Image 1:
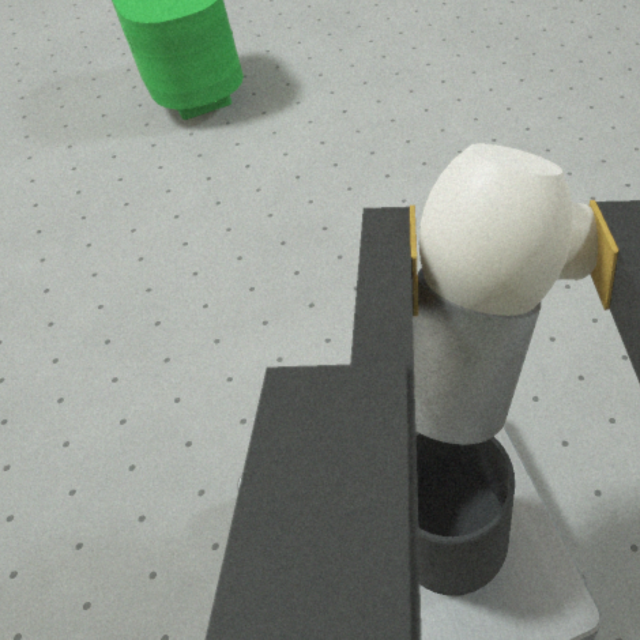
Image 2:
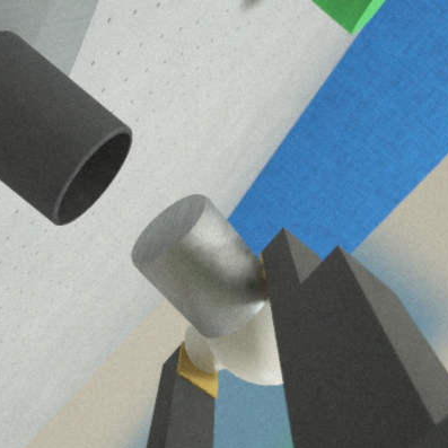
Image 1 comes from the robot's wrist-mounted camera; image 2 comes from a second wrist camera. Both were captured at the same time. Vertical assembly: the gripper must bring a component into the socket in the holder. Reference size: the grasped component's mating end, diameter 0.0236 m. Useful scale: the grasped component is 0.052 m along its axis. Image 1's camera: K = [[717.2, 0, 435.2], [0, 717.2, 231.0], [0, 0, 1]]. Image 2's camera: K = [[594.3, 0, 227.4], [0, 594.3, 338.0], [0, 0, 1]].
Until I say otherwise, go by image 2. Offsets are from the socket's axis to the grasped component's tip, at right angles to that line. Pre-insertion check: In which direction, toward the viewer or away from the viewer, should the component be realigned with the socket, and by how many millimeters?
Toward the viewer, 5.4 mm
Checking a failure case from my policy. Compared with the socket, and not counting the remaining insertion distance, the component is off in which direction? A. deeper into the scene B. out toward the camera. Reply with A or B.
A
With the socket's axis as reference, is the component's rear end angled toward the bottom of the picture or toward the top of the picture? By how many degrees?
Down, 8°
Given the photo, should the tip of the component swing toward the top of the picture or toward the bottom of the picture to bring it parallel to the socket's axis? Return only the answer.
Down
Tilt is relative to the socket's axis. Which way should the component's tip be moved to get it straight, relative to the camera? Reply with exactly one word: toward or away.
away
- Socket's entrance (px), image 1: (450, 477)
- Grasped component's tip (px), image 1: (446, 408)
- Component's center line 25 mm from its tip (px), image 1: (477, 295)
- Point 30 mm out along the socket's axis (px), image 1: (448, 403)
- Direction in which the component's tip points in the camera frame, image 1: [-0.23, 0.92, 0.33]
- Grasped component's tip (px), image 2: (167, 227)
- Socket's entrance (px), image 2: (94, 178)
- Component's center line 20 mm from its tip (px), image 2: (218, 284)
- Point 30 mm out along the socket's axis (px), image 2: (199, 264)
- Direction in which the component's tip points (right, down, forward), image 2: [-0.58, -0.61, -0.53]
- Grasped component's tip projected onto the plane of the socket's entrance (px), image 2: (105, 176)
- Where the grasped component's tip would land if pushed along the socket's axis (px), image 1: (448, 452)
